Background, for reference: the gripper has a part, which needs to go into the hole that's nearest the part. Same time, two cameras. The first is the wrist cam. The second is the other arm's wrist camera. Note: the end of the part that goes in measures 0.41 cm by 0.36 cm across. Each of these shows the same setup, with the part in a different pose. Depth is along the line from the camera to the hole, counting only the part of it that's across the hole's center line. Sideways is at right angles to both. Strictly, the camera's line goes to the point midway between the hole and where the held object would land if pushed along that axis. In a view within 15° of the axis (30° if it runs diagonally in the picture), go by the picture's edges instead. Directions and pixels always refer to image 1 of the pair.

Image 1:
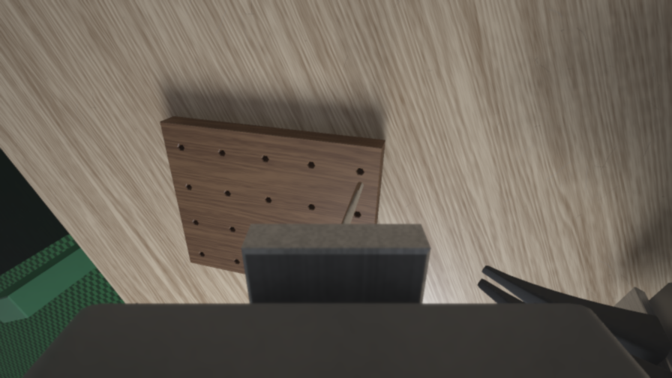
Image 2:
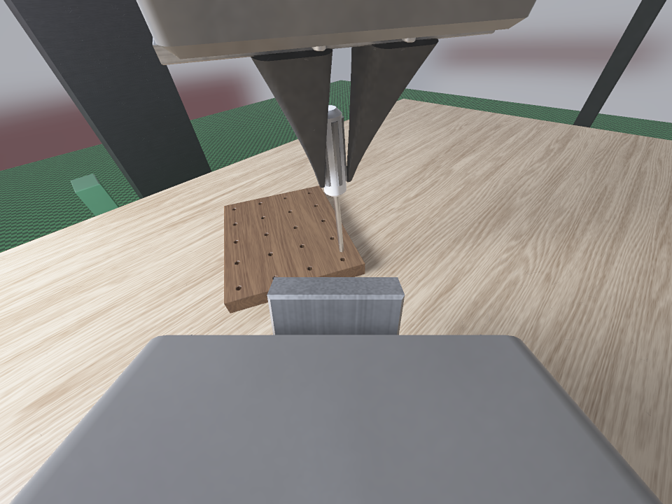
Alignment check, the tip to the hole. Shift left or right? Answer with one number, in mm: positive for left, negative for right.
3
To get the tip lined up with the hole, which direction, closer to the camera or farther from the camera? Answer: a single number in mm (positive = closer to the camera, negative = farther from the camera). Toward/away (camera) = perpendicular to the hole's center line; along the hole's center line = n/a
1
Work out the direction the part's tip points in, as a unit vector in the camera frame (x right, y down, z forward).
[0.24, -0.48, 0.84]

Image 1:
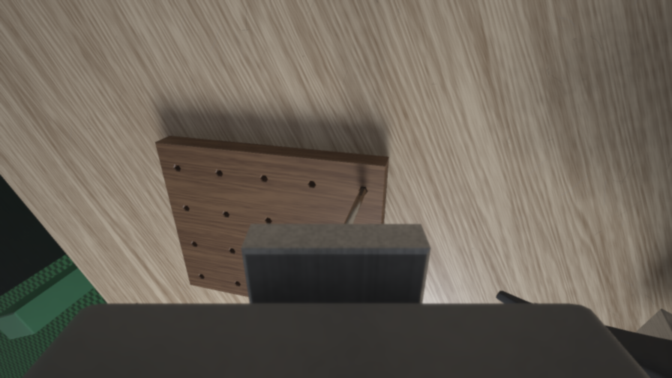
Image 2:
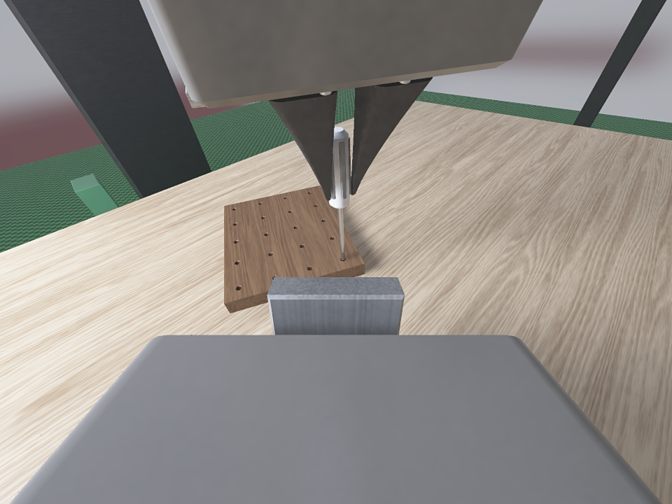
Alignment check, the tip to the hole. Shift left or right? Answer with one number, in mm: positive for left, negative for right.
0
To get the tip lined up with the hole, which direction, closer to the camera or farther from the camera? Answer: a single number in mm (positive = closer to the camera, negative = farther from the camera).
0
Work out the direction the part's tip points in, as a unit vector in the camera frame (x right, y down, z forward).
[0.26, -0.43, 0.86]
